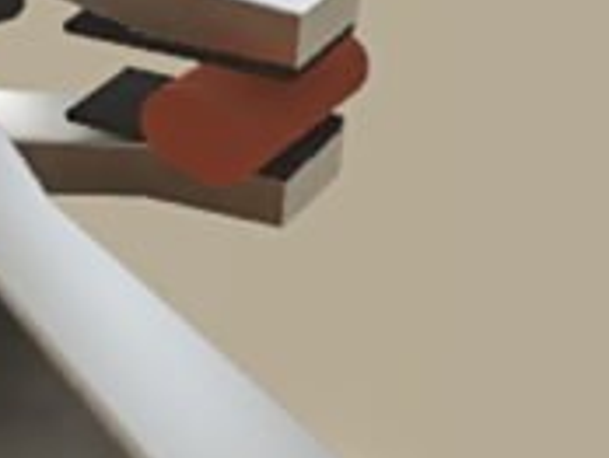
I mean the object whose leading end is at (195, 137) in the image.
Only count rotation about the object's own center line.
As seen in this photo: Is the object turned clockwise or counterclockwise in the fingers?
Clockwise
